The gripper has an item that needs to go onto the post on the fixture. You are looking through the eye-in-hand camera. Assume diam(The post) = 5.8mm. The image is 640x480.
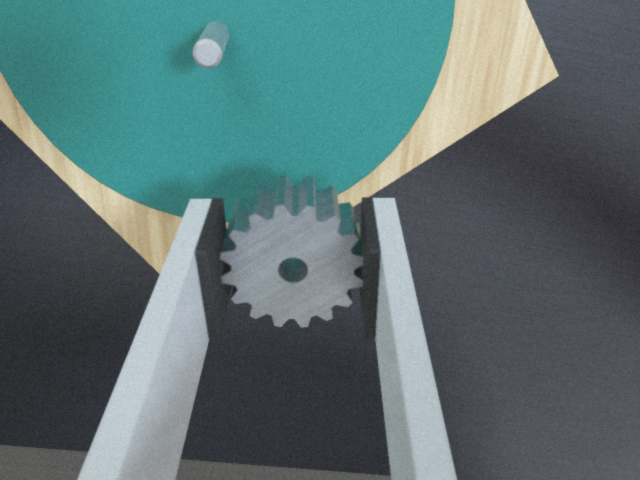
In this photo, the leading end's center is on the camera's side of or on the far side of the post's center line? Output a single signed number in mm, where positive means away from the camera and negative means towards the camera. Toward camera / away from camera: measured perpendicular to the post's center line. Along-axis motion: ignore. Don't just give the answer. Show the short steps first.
Leading end at (294, 235), post at (206, 54)
Gap along the axis ≈ 2.4 mm
Pushed straight on, it lands at (293, 230)
Its miss has a component of 166.1 px away from the camera
Scale that way ≈ 4.24 px/mm
Offset = 166.1 / 4.24 = 39.2 mm
So: 39.2
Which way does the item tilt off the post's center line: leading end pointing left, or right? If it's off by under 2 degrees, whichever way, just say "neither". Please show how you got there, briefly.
Leading end at (294, 235)
10 mm back along its center line: (293, 257)
If it were straight, that would be at (295, 257)
The difference has a component of 2.3 px left
At about 4.46 px/mm, that's 2.3 / 4.46 = 0.5 mm
Its back end leans asin(0.5 / 10) = 3° that way, so its leading end points right
So: right
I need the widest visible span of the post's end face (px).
23
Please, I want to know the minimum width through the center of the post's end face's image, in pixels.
21
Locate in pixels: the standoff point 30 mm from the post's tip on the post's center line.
(188, 94)
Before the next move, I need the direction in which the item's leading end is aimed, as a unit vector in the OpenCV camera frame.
[-0.02, -0.50, 0.87]
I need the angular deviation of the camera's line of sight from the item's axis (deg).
29
